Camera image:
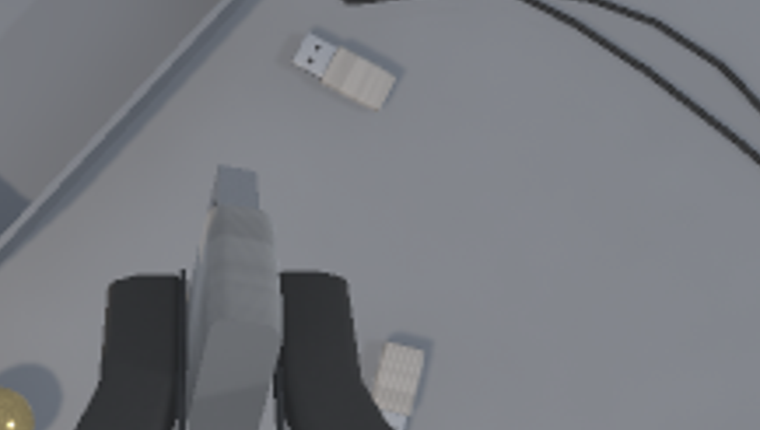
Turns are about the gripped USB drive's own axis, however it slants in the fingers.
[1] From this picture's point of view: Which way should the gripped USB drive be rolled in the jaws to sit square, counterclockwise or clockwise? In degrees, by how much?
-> 13.2° counterclockwise

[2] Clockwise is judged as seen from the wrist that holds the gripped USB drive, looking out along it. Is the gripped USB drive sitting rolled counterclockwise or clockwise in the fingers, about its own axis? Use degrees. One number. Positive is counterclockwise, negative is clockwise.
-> -13.2
